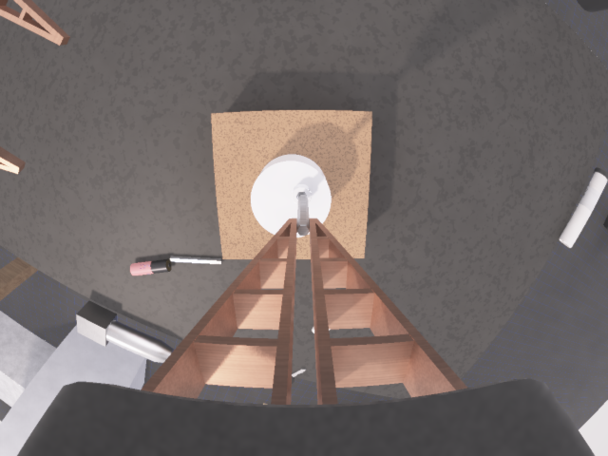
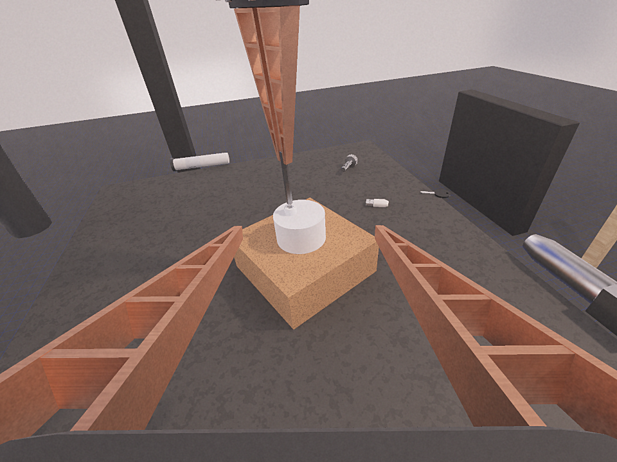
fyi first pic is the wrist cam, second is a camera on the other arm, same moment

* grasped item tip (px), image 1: (303, 198)
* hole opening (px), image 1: (301, 196)
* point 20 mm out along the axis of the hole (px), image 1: (301, 205)
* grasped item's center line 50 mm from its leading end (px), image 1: (303, 223)
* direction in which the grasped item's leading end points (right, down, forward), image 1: [-0.01, -0.33, 0.94]
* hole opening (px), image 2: (290, 206)
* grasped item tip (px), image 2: (289, 203)
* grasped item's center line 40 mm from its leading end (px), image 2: (285, 170)
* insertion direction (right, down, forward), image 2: [0.06, 0.79, 0.61]
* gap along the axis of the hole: 3.4 mm
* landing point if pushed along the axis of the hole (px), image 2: (290, 206)
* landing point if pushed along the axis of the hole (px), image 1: (303, 197)
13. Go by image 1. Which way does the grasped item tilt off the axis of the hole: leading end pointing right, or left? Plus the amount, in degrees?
right, 1°
